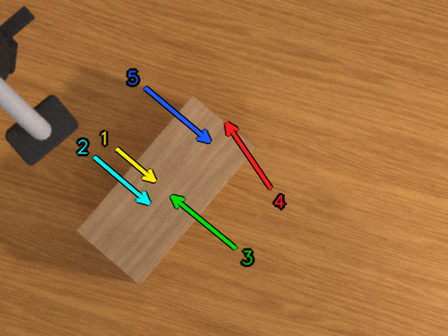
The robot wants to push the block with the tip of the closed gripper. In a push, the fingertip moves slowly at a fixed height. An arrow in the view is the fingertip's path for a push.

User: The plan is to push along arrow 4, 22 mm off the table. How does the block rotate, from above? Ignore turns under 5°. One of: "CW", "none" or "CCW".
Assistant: CCW
